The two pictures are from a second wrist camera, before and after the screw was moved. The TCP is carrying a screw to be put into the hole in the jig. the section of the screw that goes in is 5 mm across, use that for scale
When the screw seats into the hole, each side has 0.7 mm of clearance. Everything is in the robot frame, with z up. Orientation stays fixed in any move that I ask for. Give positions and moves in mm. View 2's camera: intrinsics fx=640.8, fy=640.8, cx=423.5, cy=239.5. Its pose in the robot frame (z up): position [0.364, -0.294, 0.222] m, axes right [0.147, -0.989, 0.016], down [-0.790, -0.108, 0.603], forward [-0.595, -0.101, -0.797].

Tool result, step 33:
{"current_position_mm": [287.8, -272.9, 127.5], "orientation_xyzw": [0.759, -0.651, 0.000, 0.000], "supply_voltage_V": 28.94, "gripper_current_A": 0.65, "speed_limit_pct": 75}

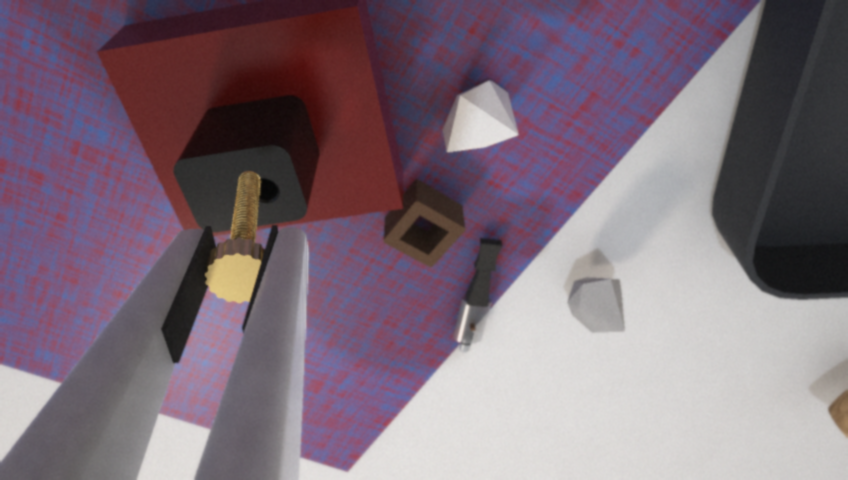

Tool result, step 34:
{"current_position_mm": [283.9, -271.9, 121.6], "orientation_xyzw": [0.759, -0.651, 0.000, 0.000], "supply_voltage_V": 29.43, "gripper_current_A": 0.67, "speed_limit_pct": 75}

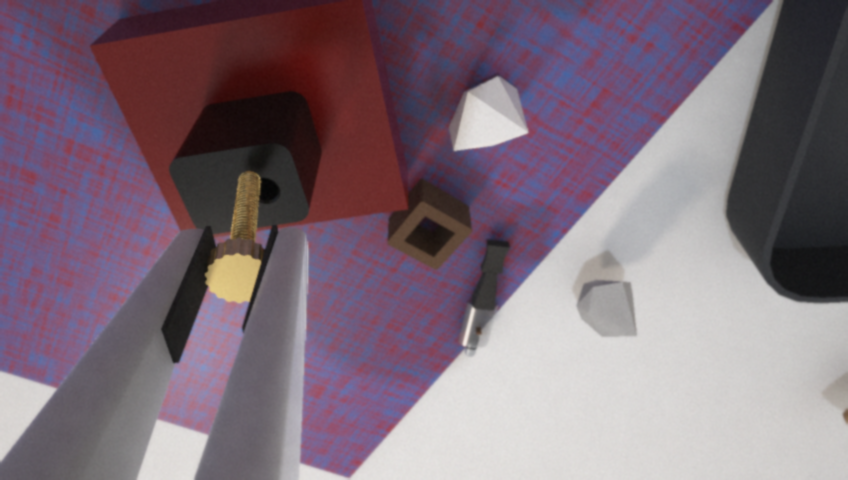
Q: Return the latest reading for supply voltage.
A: 29.43 V
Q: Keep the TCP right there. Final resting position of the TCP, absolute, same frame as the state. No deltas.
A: [283.9, -271.9, 121.6]
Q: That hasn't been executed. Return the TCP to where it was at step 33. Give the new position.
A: [287.8, -272.9, 127.5]
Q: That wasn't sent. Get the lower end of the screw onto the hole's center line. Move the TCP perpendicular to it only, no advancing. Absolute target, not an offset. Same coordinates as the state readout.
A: [279.6, -274.8, 121.6]
